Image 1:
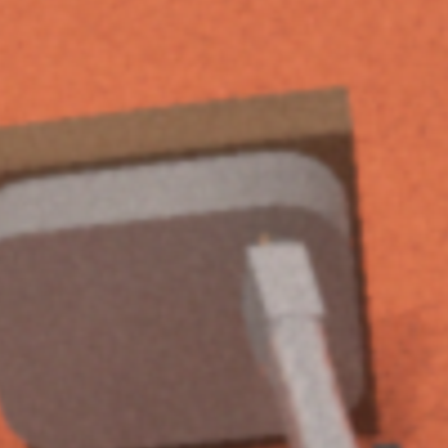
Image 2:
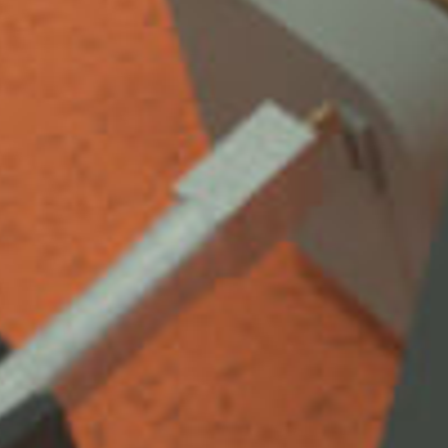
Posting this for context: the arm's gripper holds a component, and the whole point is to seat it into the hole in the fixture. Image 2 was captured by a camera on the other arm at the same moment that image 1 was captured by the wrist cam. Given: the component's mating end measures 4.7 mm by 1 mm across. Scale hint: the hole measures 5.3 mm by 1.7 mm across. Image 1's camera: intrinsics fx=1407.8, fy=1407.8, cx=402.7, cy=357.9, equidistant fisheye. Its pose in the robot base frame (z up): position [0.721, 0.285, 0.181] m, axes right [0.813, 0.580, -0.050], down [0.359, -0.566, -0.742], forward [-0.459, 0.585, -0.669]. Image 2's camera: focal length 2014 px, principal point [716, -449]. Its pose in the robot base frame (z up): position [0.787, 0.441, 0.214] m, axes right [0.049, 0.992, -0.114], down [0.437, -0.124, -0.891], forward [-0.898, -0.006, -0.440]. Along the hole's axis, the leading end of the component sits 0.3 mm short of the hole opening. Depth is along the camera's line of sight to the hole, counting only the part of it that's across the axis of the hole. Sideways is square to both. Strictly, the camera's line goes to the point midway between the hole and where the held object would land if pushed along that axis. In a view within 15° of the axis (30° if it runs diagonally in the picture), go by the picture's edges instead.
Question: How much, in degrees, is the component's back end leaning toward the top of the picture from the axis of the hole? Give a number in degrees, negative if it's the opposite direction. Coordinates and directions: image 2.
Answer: -9
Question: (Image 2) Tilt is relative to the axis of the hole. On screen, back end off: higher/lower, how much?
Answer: Lower, 9°
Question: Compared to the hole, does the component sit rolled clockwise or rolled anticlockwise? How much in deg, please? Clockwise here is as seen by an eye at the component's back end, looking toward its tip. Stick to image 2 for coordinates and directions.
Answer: Hard to tell from this view: probably between 21° clockwise and 13° anticlockwise. A closer look or another angle would help.
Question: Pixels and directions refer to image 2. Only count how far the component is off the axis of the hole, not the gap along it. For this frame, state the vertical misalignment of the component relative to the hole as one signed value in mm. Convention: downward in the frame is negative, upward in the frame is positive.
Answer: +4.4 mm
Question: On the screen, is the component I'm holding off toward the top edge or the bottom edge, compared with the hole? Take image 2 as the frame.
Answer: top
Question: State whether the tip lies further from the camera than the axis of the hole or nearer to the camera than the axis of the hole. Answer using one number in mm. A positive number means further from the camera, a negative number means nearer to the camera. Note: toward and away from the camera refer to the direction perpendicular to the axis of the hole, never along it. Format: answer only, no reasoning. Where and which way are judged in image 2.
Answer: -2.5
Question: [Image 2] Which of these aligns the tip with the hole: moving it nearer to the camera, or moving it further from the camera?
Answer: Further
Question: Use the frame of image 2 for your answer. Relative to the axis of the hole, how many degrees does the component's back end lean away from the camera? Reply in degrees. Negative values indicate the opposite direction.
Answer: -4
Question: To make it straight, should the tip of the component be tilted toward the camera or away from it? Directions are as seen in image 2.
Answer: The tip should be tilted 4° toward the camera.
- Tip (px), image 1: [263, 248]
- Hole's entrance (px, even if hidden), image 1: [275, 274]
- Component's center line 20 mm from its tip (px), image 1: [294, 350]
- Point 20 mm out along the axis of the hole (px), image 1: [281, 374]
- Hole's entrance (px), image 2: [353, 151]
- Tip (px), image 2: [336, 114]
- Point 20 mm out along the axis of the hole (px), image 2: [195, 259]
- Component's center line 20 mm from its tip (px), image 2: [196, 242]
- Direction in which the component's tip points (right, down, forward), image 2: [0.59, -0.47, 0.66]
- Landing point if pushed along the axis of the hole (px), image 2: [338, 113]
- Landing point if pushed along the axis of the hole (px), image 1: [263, 247]
